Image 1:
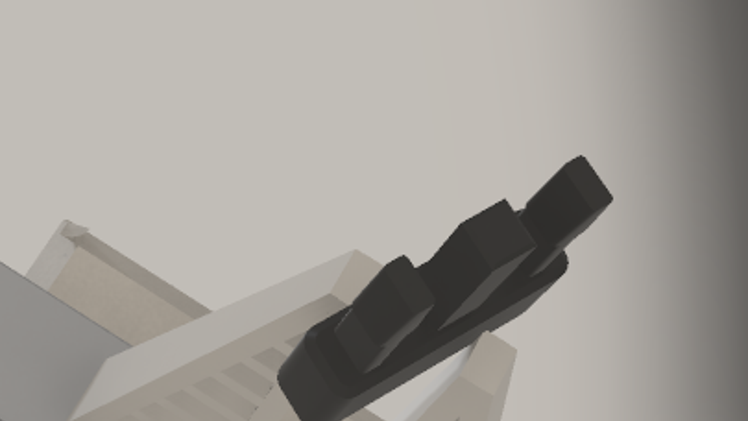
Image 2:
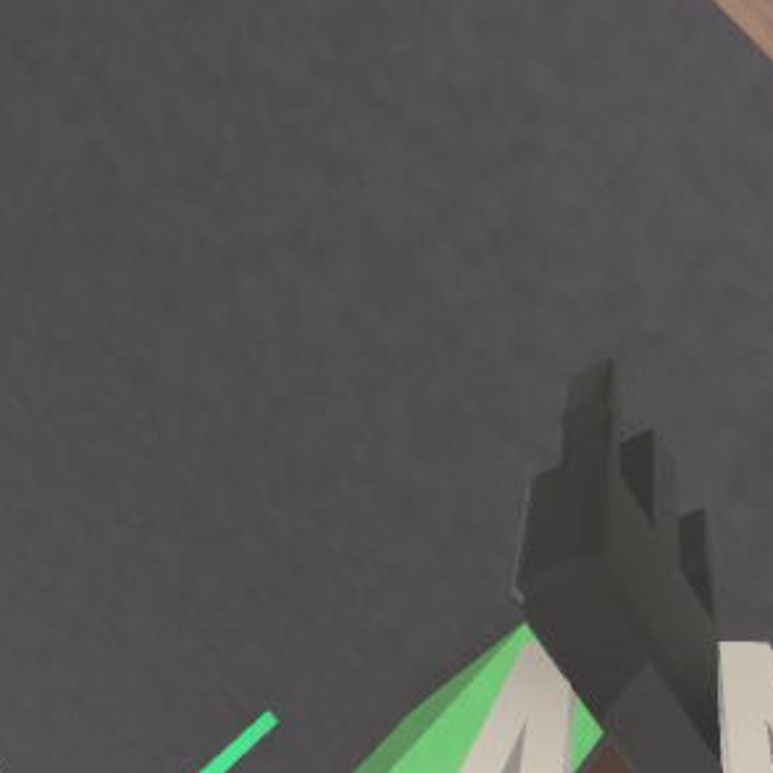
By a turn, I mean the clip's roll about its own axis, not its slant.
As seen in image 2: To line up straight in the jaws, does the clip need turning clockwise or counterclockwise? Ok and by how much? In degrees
28 deg clockwise

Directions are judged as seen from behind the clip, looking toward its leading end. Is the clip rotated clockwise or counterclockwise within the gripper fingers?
counterclockwise

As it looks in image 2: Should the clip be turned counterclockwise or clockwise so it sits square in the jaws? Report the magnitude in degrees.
28 deg clockwise

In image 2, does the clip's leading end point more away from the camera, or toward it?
away

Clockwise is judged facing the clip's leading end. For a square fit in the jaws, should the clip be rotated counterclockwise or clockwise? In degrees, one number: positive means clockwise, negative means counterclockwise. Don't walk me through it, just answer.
-28
